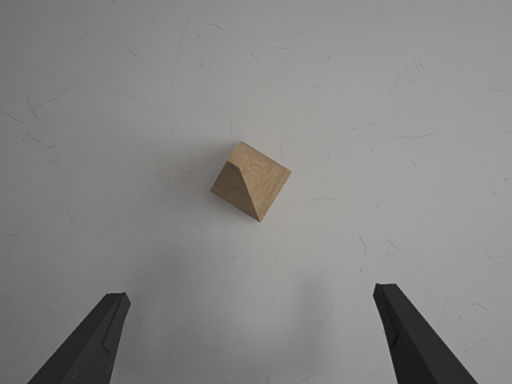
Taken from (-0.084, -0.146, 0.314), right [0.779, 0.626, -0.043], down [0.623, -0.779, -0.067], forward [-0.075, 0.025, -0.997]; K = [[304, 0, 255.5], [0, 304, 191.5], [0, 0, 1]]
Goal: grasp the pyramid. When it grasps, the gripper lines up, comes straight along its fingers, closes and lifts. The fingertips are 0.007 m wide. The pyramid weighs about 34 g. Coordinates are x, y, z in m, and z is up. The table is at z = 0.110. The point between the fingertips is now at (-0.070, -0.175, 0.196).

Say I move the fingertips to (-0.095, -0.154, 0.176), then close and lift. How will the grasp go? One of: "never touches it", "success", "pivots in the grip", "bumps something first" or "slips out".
never touches it
